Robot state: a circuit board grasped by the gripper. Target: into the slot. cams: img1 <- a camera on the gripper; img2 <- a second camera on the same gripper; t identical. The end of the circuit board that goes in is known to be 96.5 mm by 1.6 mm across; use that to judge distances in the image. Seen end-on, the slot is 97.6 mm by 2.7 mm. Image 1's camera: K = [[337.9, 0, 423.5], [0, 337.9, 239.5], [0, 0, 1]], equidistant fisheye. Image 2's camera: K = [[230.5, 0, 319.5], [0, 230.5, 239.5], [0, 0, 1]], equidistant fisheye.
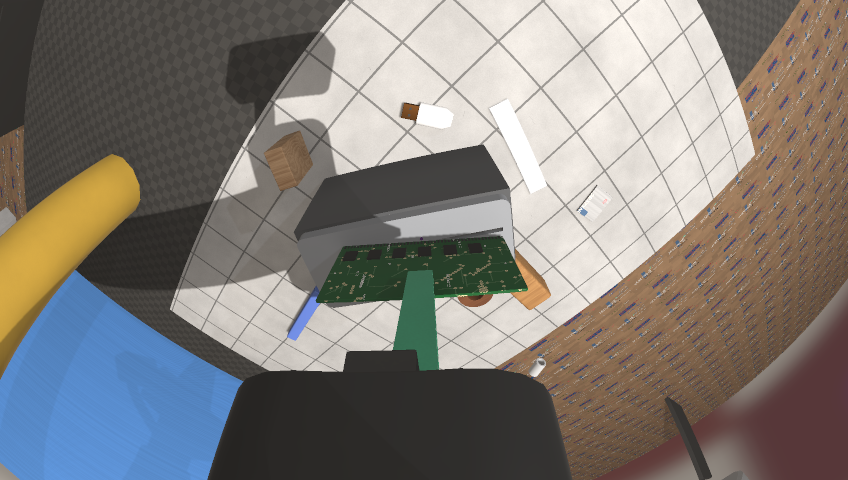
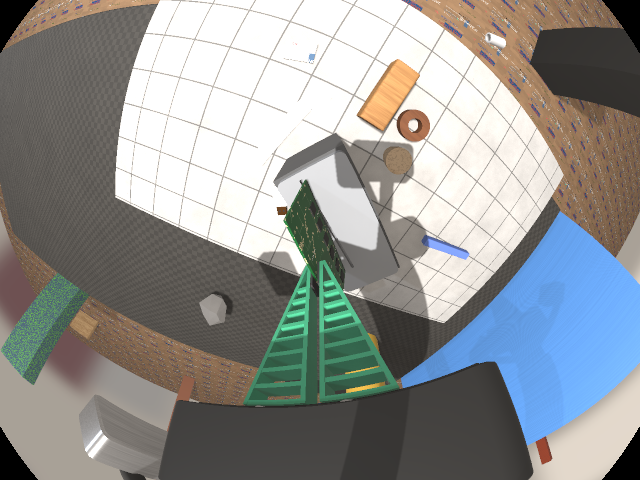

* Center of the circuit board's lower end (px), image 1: [422, 242]
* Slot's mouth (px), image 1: [422, 244]
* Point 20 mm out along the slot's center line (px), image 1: [423, 264]
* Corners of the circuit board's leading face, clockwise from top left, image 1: [347, 245], [498, 235], [498, 238], [347, 248]
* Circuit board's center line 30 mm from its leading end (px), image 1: [421, 266]
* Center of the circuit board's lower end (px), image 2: [327, 230]
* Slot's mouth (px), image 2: [329, 228]
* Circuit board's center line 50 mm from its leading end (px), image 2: [318, 271]
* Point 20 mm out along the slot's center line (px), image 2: [330, 241]
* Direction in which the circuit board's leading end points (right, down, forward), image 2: [0.15, -0.59, 0.79]
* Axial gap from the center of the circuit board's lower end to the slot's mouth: 1.1 mm
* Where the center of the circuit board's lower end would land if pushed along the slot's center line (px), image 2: [327, 229]
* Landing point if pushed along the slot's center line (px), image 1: [422, 241]
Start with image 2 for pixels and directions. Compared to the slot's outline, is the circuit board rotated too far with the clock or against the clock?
with
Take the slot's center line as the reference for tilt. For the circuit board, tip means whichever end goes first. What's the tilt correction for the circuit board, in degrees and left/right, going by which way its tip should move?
9° left
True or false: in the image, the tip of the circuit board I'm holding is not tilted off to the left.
True
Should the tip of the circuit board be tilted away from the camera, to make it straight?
Yes
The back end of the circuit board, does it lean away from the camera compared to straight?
Yes
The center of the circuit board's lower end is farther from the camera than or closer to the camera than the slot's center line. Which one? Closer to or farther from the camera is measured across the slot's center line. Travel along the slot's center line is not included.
Farther
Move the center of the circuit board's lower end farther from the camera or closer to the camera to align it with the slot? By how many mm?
Closer, 1.0 mm
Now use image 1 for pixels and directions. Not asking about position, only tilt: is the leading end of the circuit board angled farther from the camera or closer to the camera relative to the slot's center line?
Farther
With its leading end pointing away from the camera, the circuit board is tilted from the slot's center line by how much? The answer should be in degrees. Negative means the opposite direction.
9
